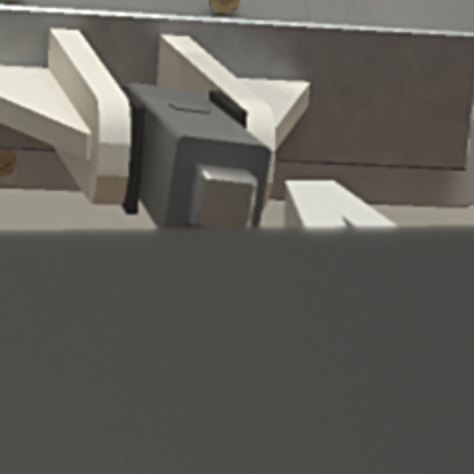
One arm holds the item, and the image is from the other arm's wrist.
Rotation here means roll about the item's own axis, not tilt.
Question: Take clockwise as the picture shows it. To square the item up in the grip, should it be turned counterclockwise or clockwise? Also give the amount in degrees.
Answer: Counterclockwise, 4 deg

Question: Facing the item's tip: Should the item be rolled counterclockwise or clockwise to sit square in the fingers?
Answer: Counterclockwise
